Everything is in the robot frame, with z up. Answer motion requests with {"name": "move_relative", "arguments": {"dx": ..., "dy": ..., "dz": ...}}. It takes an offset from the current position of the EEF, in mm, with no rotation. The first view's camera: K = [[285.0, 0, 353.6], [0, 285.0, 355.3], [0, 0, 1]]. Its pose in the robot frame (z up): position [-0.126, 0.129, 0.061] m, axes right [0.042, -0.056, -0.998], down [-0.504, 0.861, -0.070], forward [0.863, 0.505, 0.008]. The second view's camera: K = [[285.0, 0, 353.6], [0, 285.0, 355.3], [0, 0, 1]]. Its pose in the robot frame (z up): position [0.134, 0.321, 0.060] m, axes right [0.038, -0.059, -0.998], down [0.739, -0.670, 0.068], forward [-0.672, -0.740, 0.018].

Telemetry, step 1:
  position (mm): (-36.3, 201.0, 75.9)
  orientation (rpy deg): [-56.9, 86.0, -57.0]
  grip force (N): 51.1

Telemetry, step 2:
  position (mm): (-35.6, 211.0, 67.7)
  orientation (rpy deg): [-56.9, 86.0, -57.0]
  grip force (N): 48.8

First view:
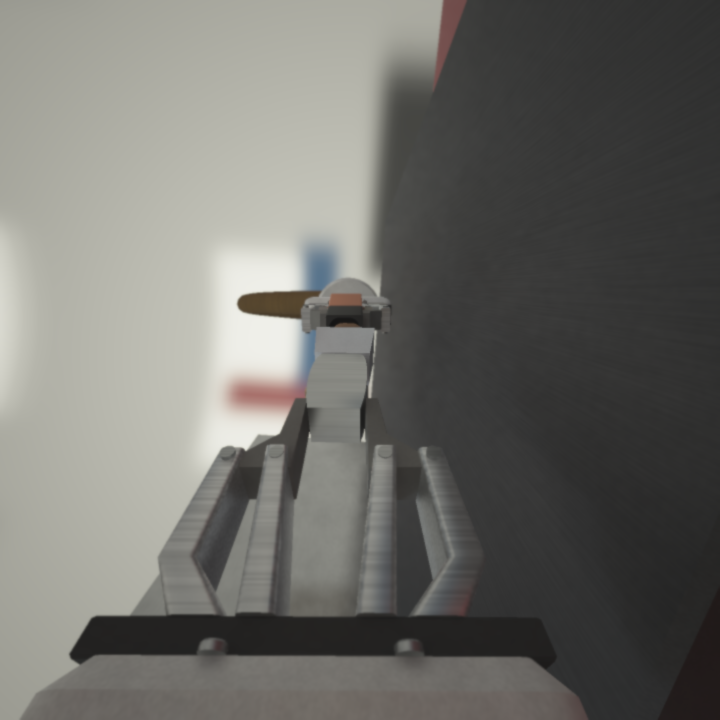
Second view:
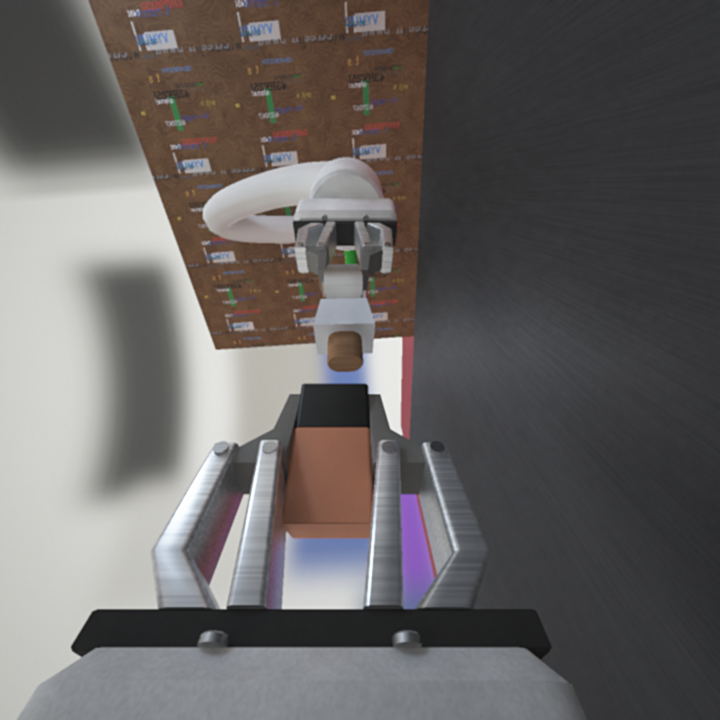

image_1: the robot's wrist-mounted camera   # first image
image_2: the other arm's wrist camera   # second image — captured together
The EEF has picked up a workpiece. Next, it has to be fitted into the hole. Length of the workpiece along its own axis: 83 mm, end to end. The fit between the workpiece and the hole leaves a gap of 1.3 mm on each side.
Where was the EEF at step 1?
(-36.3, 201.0, 75.9)
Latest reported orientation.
[-56.9, 86.0, -57.0]
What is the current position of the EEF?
(-35.6, 211.0, 67.7)
